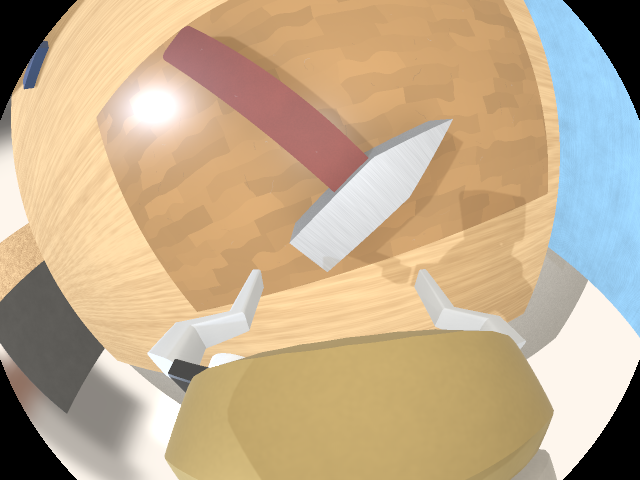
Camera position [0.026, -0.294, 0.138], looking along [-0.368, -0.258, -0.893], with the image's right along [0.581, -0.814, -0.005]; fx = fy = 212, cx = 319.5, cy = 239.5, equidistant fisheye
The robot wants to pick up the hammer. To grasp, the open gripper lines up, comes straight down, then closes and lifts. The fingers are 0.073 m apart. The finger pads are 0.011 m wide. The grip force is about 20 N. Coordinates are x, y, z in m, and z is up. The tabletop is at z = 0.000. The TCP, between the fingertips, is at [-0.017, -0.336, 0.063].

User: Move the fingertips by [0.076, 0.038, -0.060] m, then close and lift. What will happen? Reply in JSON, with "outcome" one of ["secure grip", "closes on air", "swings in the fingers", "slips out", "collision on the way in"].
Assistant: {"outcome": "collision on the way in"}

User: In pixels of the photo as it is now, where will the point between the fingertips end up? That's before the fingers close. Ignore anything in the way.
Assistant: [358, 103]

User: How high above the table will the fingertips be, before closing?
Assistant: 0.003 m

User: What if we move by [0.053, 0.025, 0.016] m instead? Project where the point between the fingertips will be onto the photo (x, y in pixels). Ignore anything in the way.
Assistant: [394, 149]

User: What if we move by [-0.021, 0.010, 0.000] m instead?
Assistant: [299, 299]

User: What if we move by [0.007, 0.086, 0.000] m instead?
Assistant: [181, 161]

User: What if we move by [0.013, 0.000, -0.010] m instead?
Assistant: [358, 249]

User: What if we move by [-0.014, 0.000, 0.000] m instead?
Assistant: [324, 299]

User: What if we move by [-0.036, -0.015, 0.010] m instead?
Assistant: [321, 347]

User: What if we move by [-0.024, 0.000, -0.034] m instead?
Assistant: [313, 273]
